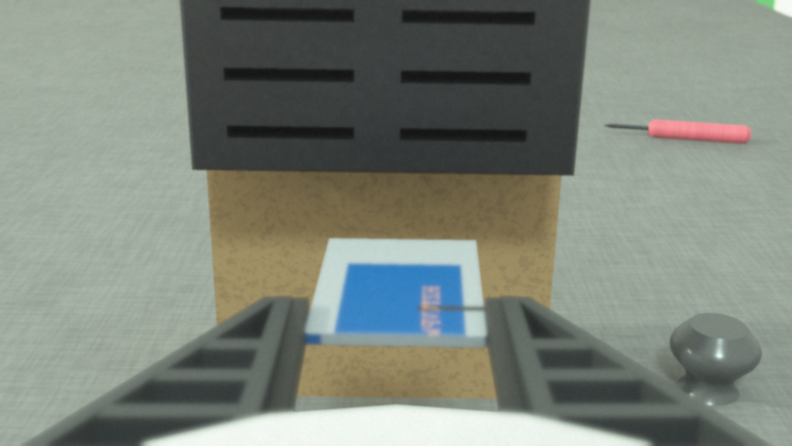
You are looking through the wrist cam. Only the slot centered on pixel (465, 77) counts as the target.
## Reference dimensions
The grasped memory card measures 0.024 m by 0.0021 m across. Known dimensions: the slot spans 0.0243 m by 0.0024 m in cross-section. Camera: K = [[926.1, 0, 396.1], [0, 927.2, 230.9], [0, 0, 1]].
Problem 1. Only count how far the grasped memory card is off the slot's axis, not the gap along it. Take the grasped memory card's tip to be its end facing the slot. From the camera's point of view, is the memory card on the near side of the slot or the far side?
The far side.
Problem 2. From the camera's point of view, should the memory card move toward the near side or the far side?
Toward the near side.
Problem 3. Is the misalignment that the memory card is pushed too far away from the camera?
Yes
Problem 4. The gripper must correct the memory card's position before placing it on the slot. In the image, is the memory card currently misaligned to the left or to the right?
To the left
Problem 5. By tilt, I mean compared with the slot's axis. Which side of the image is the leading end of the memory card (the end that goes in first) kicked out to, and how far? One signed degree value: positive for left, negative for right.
-2°
